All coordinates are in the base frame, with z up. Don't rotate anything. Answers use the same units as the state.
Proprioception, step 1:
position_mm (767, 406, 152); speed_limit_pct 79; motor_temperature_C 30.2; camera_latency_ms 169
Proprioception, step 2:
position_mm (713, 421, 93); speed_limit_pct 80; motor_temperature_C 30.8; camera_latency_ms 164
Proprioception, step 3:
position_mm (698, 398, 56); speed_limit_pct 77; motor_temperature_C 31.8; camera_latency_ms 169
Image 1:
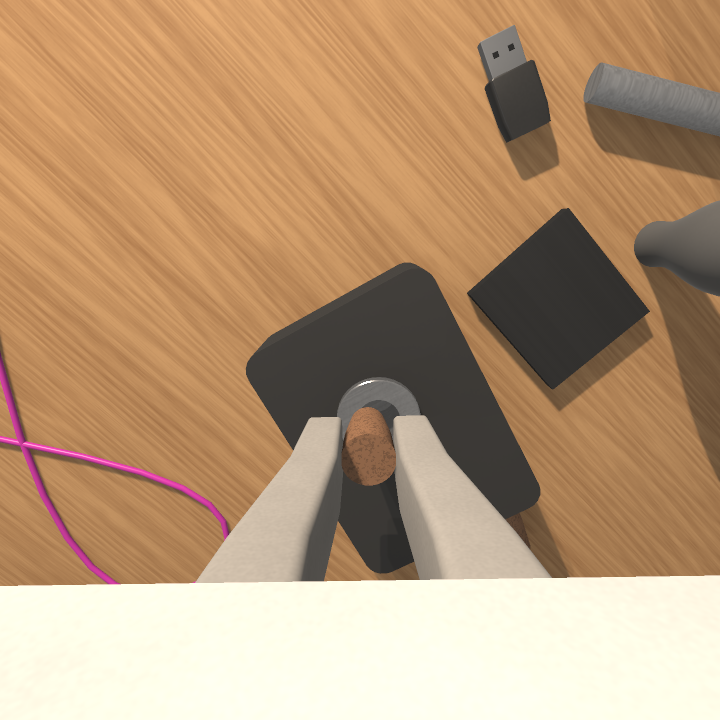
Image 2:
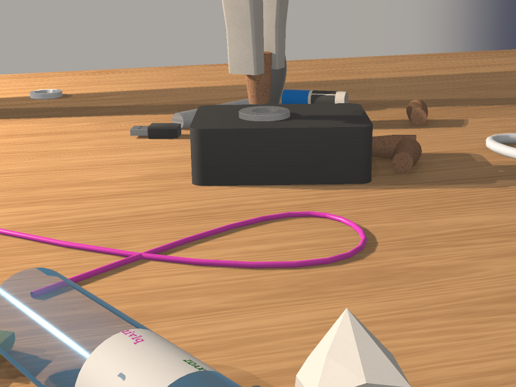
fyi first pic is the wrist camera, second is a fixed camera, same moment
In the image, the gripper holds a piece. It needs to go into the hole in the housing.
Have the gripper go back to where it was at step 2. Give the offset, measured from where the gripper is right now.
(15, 23, 37)

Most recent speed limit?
77%
